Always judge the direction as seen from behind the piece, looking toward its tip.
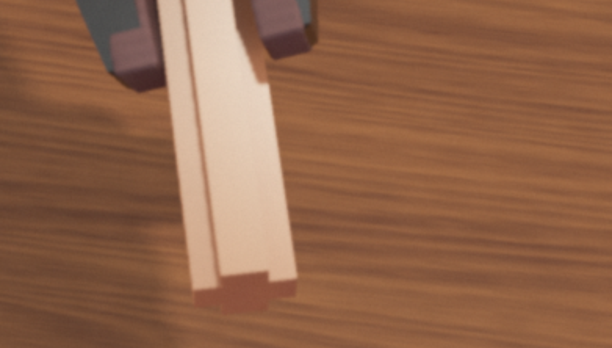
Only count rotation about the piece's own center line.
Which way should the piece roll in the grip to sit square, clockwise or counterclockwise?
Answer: clockwise

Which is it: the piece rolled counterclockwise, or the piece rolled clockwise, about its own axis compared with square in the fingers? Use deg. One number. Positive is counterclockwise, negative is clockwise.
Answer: +10
